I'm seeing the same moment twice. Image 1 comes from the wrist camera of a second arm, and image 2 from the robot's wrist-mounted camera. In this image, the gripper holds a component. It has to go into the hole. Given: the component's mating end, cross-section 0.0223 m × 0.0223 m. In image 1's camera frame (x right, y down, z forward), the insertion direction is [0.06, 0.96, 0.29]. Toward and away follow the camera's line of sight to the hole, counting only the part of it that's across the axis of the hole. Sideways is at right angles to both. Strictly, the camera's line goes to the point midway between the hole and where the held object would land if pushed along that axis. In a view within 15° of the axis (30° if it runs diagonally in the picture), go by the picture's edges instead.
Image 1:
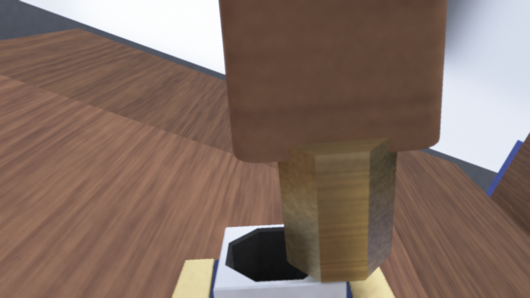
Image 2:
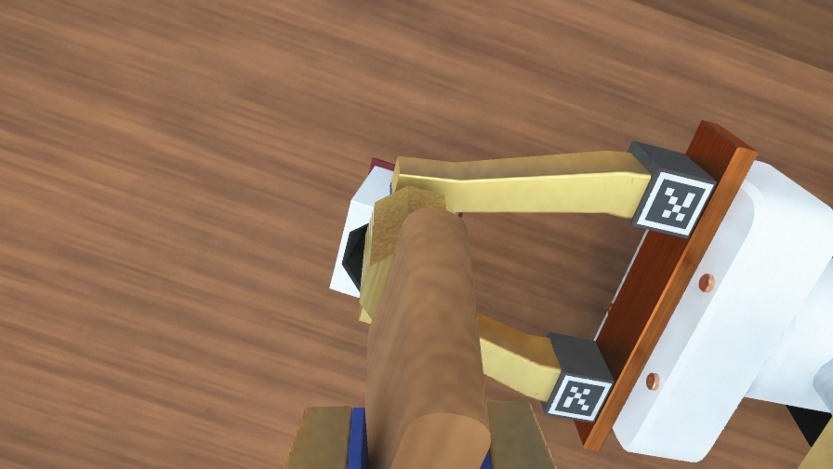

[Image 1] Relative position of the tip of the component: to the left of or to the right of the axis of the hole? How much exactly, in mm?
Right, 13.4 mm
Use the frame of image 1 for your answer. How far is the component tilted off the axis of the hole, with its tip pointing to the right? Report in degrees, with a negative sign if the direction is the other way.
1
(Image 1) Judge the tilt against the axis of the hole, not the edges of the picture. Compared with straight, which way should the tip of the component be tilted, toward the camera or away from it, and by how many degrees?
Toward the camera, 11°
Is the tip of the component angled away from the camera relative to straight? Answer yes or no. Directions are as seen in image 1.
yes
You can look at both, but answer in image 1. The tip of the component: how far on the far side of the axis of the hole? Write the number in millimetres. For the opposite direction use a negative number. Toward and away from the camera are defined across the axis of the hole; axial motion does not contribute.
-2.6
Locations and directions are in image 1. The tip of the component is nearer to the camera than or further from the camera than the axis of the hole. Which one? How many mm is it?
Nearer, 2.6 mm
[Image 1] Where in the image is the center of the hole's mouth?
[277, 250]
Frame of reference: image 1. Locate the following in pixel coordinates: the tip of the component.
[336, 246]
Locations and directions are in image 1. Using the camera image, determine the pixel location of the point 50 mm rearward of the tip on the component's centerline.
[330, 20]
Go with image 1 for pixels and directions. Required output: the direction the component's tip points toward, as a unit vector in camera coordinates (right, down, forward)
[0.10, 0.88, 0.47]
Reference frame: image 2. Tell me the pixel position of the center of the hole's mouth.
[388, 262]
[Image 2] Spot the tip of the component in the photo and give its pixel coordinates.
[413, 226]
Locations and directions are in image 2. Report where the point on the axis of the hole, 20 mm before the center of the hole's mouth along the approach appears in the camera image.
[371, 300]
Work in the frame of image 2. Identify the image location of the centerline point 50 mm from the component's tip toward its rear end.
[417, 357]
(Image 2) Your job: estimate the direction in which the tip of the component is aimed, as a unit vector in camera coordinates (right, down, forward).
[-0.02, -0.49, 0.87]
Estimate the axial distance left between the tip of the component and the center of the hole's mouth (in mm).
2.4 mm
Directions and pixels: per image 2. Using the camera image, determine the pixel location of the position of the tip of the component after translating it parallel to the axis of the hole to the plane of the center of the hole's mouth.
[415, 222]
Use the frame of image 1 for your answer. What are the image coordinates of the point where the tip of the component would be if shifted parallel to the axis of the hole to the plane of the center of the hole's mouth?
[336, 256]
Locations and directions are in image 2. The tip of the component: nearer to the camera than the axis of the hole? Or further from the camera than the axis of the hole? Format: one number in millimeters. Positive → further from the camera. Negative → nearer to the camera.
-13.5
